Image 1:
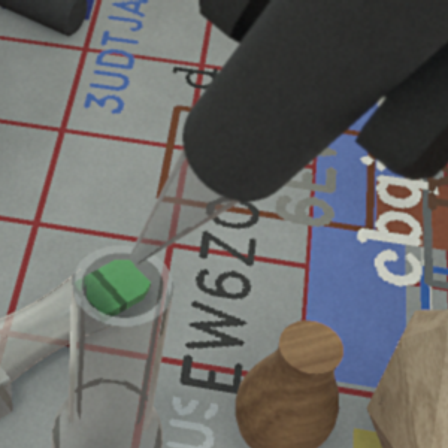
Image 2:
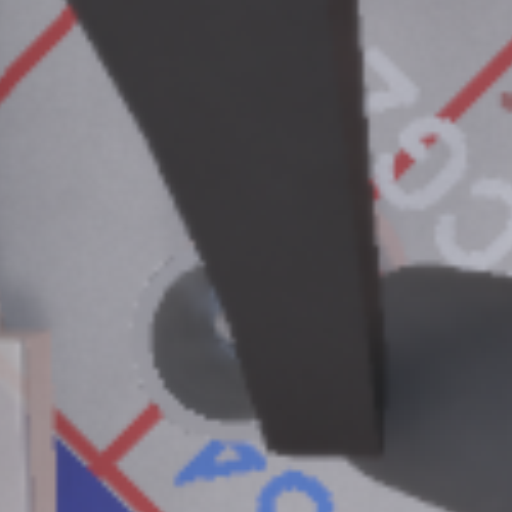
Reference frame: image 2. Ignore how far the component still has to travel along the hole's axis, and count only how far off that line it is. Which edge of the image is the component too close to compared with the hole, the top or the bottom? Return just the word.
top
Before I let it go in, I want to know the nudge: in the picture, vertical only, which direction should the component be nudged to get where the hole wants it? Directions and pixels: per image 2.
Down
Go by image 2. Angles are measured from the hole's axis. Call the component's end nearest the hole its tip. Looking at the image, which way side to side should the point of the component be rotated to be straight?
Right
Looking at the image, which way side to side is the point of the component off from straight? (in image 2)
Left
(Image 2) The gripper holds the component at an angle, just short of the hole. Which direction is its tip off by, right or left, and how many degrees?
Left, 23 degrees
